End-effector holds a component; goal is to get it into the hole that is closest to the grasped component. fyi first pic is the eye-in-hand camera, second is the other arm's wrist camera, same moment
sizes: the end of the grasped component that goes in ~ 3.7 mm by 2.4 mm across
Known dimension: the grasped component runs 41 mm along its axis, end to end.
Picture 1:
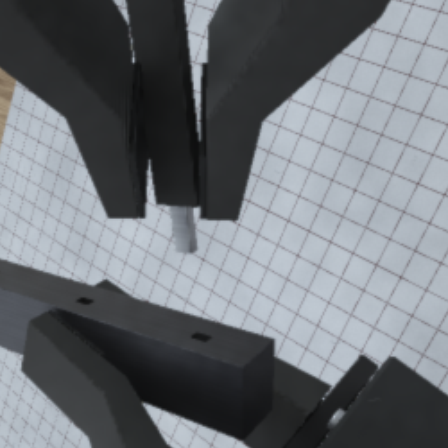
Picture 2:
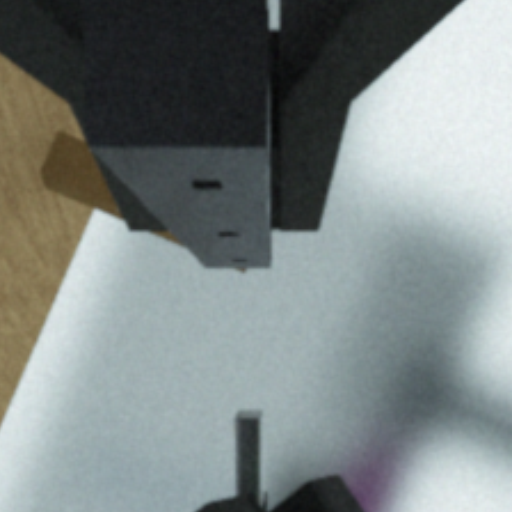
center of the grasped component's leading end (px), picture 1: (186,250)
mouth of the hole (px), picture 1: (201,337)
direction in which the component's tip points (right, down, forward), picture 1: [0.10, 0.85, 0.51]
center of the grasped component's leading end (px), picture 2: (249,413)
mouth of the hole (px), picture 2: (206,184)
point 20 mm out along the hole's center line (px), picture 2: (209,424)
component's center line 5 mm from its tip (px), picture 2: (249,469)
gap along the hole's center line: 19.0 mm
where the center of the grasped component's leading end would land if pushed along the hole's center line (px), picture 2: (248,184)
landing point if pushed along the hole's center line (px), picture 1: (191,345)
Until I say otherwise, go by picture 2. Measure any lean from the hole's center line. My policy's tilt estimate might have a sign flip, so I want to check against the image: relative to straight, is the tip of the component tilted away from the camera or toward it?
The tip is tilted toward the camera.
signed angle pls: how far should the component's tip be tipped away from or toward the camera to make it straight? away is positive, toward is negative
+5°
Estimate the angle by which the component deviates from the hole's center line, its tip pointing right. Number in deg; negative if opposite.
0
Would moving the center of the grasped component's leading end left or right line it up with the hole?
left
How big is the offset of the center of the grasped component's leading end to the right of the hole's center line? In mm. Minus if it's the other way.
3.5
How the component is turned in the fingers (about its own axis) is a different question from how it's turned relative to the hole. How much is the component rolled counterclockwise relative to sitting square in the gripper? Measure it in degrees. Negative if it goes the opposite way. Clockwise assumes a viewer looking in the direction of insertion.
-32
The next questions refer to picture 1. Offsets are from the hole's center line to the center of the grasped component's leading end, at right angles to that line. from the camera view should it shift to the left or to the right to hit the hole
to the right
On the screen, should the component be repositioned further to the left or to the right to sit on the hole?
It should be repositioned further to the right.
